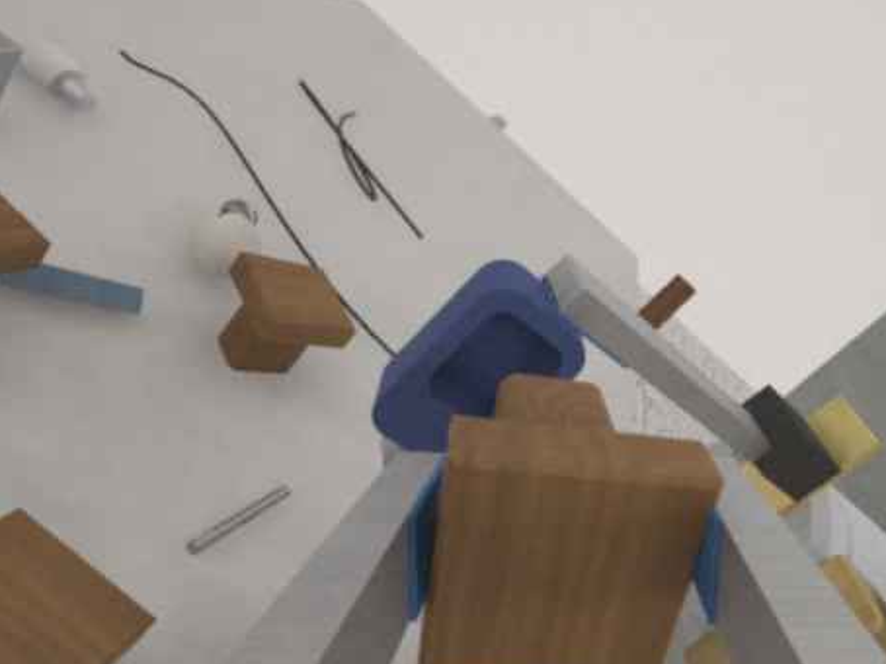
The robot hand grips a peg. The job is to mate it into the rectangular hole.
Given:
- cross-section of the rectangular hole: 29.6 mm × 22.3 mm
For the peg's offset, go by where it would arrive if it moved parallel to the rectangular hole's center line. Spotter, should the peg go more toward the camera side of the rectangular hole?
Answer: No

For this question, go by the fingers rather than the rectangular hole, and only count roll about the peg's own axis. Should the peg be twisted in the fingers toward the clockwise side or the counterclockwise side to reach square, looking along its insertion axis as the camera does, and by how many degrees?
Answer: the counterclockwise side, 10 degrees

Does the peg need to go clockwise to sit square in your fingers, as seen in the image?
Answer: No

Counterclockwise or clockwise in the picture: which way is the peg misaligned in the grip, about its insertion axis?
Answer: clockwise

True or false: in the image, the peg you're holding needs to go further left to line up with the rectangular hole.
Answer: True

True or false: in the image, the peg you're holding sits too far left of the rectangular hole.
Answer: False

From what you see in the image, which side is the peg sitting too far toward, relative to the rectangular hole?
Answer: The right

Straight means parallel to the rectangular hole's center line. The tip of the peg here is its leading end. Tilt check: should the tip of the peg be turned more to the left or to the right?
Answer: right

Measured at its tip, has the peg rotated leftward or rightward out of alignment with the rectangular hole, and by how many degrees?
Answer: Leftward, 2°

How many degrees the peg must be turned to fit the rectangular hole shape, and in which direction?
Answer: 33° clockwise

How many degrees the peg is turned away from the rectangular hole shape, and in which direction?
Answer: 33° counterclockwise

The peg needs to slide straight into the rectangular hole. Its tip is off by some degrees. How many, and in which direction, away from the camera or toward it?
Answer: 7 degrees, away from the camera.

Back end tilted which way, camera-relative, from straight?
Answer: Toward the camera.
